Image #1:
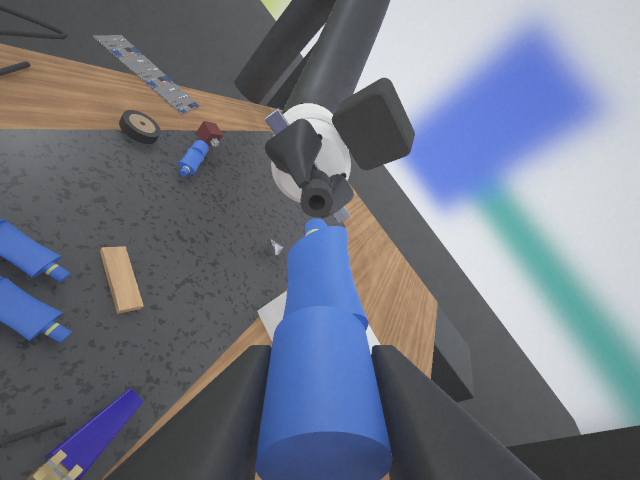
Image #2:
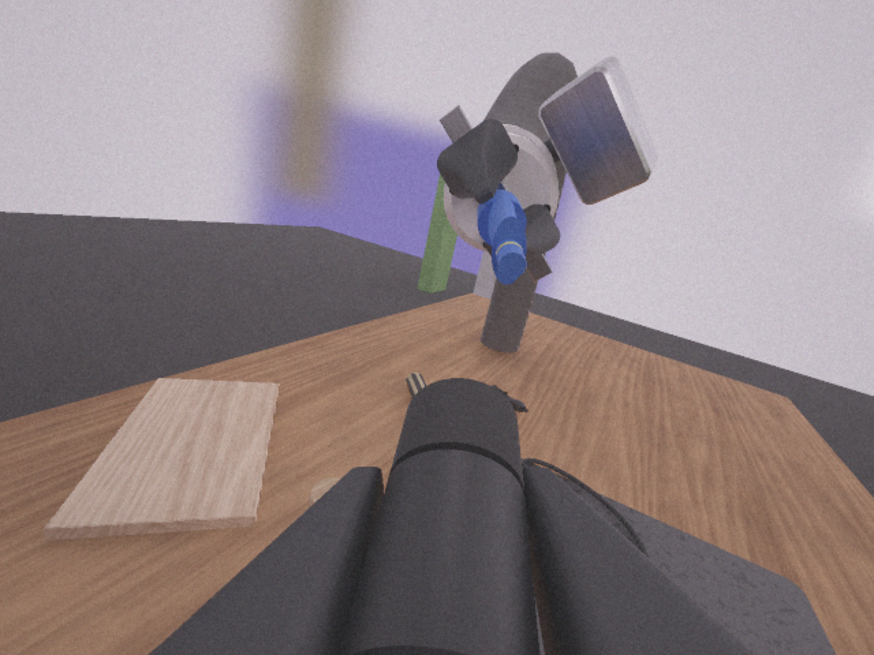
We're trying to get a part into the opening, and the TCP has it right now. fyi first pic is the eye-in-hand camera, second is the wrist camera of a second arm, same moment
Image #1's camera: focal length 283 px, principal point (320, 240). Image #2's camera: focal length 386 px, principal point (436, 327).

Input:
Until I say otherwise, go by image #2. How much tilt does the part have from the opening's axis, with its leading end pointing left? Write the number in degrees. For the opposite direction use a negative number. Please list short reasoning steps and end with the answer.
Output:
Leading end at (512, 265)
50 mm back along its center line: (501, 223)
If it were straight, that would be at (505, 224)
The difference has a component of 3.7 px left
At about 2.54 px/mm, that's 3.7 / 2.54 = 1.5 mm
Its rear end leans asin(1.5 / 50) = 2° that way, so its leading end points right
Answer: -2
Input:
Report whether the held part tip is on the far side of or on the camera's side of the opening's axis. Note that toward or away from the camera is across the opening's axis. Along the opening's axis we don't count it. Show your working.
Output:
Image #2: leading end at (512, 265), opening at (461, 421)
Image #1: leading end at (316, 228), opening at (316, 202)
Let g be the gap along the axis, d the offset away from image #2's camera, and s the offset to the right in image #2
s ≈ 11.5 mm
In image #2 it looks 44.9 mm out along the axis: 0.67 g - 0.74 d + 0.1 s = 44.9
In image #1 it looks -0.1 mm across the axis (right is positive): -0.87 d - 0.49 s = -0.1
Solving: g = 58.3 mm, d = -6.4 mm
Answer: camera's side
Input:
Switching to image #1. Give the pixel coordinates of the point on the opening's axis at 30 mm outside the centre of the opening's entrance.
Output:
(316, 226)
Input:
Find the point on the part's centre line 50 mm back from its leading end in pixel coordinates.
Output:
(320, 340)
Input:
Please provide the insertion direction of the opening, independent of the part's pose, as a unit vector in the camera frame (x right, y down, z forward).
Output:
[-0.01, -0.48, 0.88]
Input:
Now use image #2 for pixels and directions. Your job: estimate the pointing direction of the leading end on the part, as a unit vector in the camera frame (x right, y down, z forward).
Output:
[-0.09, 0.47, -0.88]
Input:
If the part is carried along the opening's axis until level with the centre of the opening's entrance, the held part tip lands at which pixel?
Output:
(532, 391)
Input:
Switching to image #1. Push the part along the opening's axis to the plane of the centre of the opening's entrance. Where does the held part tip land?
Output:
(316, 179)
